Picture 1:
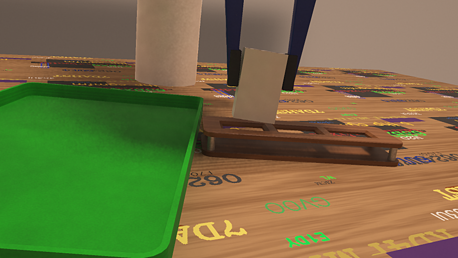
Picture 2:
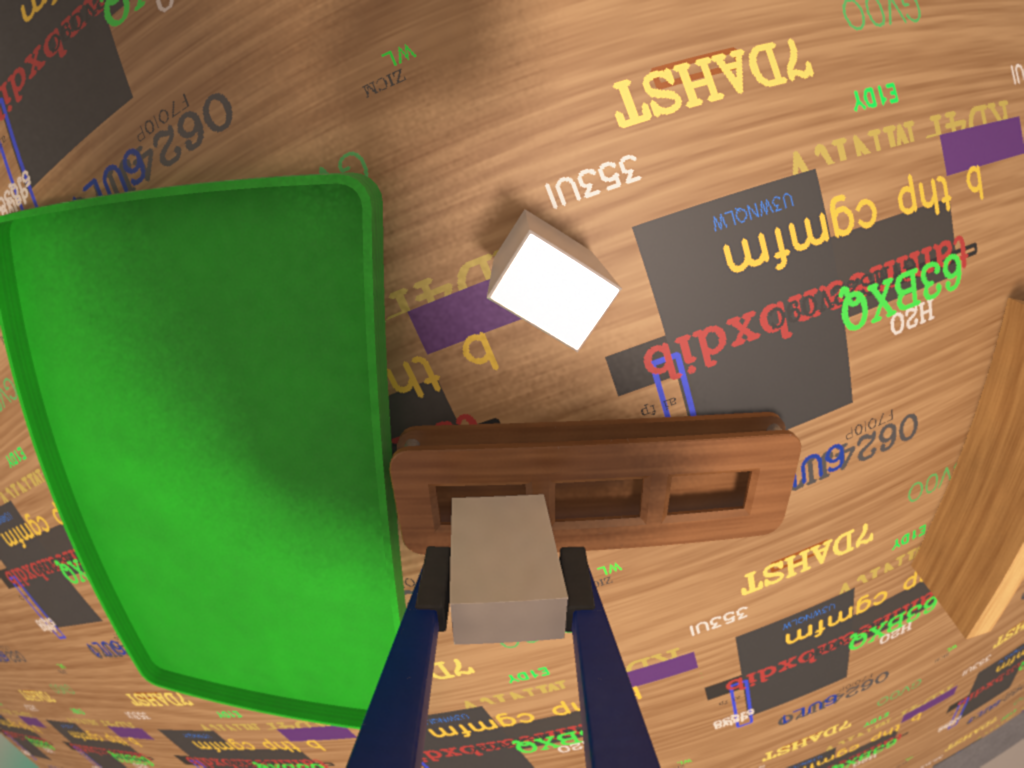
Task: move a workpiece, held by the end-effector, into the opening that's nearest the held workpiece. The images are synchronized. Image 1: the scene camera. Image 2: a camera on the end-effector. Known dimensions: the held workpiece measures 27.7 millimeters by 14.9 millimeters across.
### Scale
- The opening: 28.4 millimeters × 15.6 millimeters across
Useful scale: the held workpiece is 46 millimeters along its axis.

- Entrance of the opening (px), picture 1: (243, 125)
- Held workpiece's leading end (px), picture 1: (252, 118)
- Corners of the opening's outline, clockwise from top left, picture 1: (222, 121), (262, 124), (266, 130), (224, 127)
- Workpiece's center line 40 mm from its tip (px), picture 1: (263, 59)
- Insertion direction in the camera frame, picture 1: [-0.09, 0.96, 0.27]
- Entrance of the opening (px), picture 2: (481, 508)
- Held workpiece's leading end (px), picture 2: (498, 516)
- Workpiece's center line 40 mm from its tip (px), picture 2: (507, 607)
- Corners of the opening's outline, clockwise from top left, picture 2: (434, 489), (525, 487), (526, 526), (440, 527)
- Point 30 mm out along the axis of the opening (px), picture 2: (476, 572)
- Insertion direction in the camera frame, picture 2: [0.00, -0.40, 0.92]
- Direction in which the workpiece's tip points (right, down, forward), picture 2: [-0.08, -0.37, 0.93]
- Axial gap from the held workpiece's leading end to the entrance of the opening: 5 mm
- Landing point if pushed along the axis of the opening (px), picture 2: (498, 506)
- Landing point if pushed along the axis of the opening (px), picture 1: (251, 126)

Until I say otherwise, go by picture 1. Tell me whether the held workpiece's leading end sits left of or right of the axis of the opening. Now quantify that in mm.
Right, 5 mm

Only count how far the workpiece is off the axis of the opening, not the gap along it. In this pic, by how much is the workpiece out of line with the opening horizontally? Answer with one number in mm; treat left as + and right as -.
-5 mm

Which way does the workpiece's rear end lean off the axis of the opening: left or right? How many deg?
Right, 4°

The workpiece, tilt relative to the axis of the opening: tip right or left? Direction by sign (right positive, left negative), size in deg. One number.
-4

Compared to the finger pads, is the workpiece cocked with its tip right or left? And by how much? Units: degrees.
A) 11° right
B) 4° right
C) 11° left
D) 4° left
D

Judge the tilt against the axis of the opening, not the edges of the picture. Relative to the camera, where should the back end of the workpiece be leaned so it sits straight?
Toward the camera

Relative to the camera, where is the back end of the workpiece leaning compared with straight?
Away from the camera

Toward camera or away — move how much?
2 mm toward the camera.

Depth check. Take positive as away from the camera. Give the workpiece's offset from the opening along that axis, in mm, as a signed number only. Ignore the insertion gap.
+2

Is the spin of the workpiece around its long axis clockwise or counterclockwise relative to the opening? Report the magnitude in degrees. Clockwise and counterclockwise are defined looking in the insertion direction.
Clockwise, 2°

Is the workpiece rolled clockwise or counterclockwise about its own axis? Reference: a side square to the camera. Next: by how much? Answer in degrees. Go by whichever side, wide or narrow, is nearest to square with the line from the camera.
Counterclockwise, 9°
